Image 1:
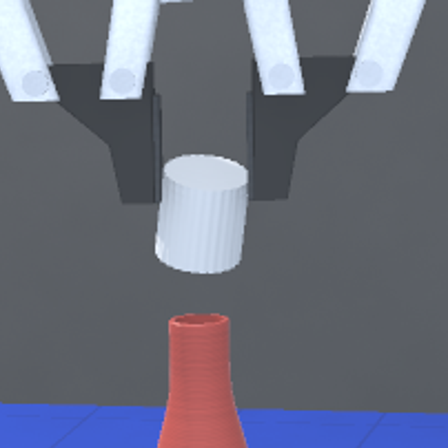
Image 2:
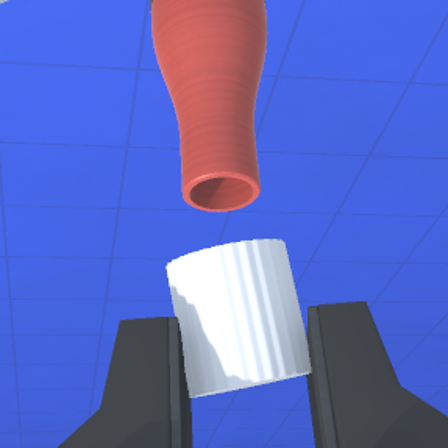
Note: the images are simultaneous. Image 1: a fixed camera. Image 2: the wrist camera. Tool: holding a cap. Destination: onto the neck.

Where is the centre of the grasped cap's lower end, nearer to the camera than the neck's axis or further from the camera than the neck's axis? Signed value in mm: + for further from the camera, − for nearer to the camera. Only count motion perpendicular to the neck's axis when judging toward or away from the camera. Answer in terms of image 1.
3.7
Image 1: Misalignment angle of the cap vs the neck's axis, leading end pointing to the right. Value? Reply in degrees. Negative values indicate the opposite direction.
-6.9
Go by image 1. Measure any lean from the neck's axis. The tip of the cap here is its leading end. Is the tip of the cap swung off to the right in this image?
No.
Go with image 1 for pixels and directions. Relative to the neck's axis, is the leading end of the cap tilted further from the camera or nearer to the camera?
Further
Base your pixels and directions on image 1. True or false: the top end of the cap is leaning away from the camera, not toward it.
False
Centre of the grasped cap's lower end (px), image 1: (197, 254)
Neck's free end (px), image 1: (198, 319)
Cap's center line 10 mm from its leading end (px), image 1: (203, 203)
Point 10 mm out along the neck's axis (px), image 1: (197, 263)
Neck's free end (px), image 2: (221, 193)
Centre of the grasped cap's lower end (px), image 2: (225, 255)
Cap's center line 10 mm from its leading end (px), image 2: (241, 335)
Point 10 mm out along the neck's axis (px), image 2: (226, 260)
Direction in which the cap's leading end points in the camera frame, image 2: [-0.19, -0.93, 0.32]
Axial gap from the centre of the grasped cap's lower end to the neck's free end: 11.0 mm
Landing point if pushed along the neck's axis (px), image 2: (220, 179)
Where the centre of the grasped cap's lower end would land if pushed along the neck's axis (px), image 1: (199, 315)
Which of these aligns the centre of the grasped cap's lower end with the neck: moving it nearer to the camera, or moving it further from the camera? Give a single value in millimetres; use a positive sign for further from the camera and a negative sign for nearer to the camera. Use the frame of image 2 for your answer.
3.7
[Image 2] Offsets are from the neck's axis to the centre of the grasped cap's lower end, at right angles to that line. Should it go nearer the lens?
No
